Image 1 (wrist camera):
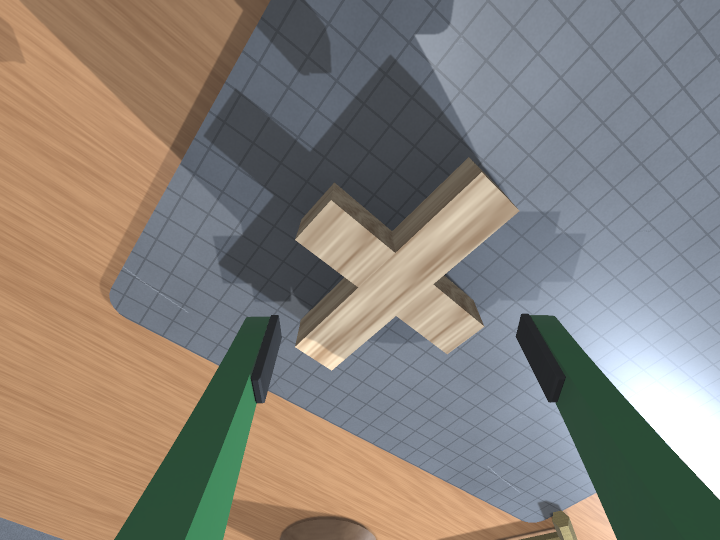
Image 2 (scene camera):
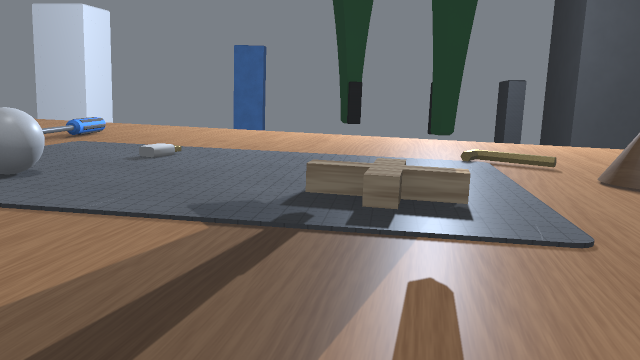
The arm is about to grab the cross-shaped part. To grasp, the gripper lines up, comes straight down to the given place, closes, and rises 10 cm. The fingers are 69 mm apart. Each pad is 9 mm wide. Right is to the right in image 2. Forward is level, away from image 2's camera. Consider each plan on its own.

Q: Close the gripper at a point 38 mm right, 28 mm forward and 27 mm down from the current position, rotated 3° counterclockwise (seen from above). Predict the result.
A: The fingers miss it, and close on air.

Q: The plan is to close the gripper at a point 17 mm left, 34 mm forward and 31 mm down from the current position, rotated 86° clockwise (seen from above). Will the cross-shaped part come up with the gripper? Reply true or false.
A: false
